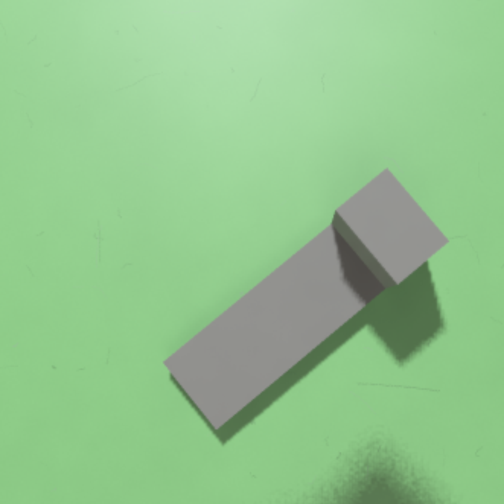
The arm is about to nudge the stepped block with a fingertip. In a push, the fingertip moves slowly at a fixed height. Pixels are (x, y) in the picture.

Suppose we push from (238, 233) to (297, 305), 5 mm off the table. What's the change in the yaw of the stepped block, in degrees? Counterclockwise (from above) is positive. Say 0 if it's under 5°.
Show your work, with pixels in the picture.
In the picture, it goes mostly down.
The center of mass is at (330, 278).
The push's line passes left of the center of mass.
Pushing down, left of the center of mass, turns it counterclockwise.
Answer: 33
